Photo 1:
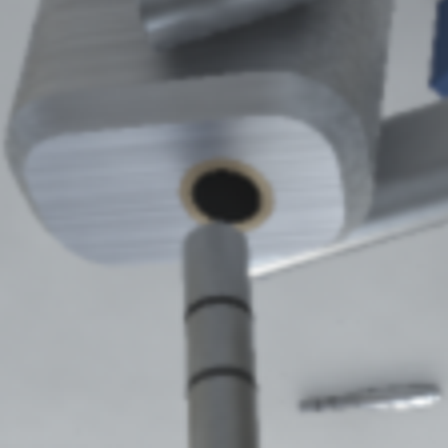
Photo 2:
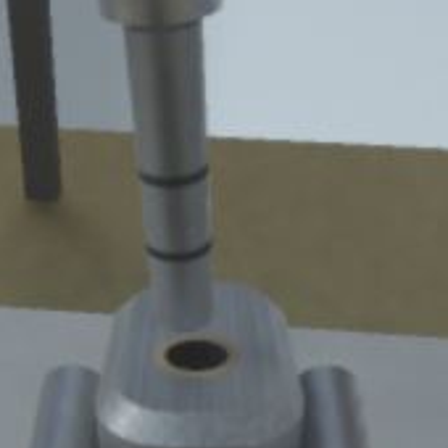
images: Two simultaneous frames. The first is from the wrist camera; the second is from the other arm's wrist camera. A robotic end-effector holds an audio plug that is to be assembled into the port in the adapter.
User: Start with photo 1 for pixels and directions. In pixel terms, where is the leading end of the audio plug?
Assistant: (214, 239)
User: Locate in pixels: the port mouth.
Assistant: (226, 197)
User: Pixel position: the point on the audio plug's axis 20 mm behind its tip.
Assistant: (223, 421)
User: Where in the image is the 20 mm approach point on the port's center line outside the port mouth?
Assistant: (197, 374)
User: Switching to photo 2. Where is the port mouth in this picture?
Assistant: (196, 355)
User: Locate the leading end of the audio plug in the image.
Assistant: (185, 319)
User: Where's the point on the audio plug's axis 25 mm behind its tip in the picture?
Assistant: (166, 74)
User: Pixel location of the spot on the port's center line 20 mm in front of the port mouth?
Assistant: (196, 166)
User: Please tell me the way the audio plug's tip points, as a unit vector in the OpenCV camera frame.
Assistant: [0.06, 0.74, 0.67]
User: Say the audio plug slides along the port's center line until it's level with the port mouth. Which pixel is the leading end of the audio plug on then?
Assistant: (185, 350)
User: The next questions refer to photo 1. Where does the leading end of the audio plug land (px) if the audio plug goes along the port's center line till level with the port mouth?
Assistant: (220, 207)
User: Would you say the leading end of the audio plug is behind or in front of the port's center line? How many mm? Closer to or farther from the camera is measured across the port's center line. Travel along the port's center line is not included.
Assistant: behind, 1.5 mm
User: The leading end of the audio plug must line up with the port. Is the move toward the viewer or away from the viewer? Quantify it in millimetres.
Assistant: toward, 1.5 mm
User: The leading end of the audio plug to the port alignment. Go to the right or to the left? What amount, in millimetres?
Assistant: right, 0.5 mm
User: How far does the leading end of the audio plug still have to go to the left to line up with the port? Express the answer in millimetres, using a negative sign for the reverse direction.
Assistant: -0.5
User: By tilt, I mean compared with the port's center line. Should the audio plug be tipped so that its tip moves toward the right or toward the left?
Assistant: Its tip should move toward the right.
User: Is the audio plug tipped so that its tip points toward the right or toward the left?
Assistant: Its tip points toward the left.
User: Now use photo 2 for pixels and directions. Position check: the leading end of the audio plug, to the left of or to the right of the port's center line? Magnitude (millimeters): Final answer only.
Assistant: left, 1.2 mm
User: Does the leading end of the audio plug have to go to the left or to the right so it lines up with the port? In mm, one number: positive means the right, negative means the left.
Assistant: 1.2
